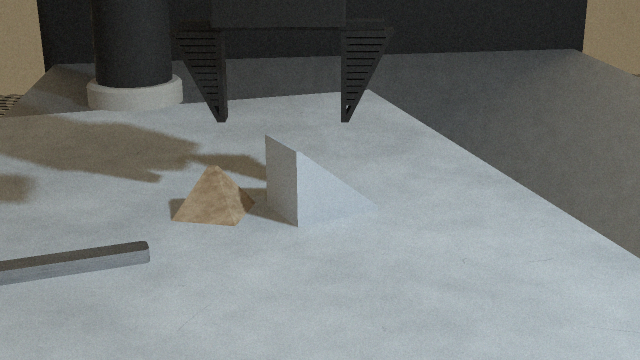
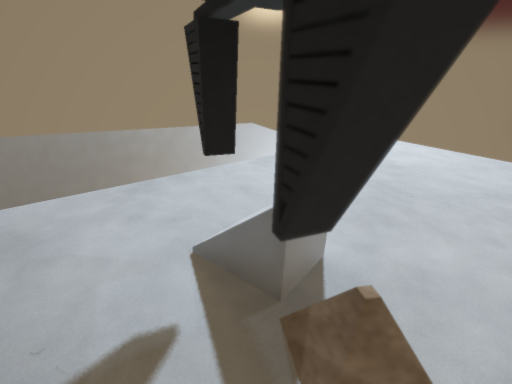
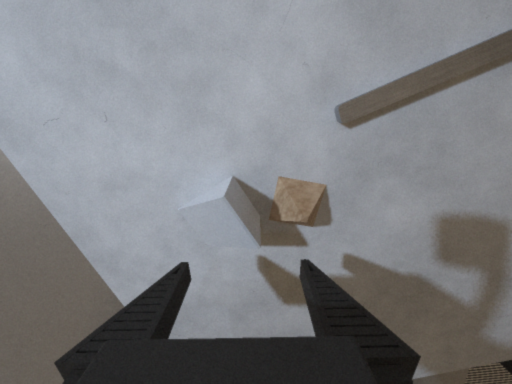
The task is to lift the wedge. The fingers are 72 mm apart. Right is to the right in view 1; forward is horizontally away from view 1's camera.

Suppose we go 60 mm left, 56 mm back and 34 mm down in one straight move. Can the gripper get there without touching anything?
No
